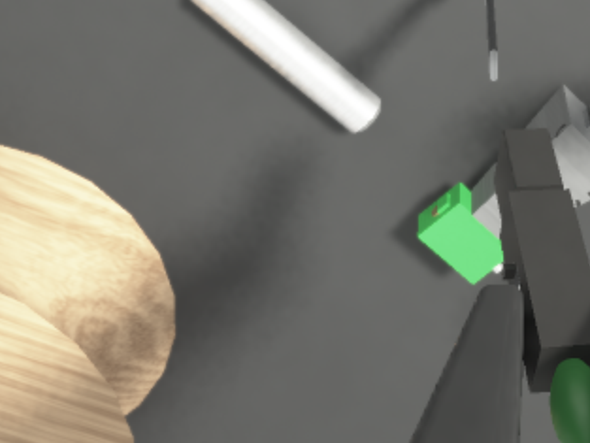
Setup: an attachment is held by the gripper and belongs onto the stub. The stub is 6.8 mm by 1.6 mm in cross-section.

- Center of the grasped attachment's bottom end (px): (520, 155)
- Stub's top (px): (493, 65)
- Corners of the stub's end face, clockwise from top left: (489, 50), (497, 50), (497, 80), (489, 80)
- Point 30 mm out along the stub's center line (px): (498, 144)
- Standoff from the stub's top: 27.2 mm
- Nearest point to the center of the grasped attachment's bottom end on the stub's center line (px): (498, 136)
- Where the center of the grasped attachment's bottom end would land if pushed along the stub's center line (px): (513, 82)

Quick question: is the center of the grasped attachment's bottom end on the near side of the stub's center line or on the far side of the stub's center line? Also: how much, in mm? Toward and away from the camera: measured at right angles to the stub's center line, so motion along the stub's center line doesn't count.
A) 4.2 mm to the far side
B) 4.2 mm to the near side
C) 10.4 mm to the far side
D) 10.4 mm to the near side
A

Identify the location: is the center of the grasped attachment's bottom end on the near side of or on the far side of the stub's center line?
Far side

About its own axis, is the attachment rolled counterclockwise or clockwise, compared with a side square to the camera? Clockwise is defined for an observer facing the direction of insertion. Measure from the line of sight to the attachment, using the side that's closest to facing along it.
Clockwise

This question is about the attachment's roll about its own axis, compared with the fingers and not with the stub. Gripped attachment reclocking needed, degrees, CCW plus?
+9°

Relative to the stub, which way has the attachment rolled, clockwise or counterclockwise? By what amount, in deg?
Clockwise, 6°

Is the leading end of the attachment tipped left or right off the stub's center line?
Left

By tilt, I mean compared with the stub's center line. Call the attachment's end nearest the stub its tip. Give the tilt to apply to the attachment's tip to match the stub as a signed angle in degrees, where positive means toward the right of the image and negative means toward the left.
+6°

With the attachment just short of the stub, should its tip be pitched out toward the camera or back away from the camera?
Back away from the camera

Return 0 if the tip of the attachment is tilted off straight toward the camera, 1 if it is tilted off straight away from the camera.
0
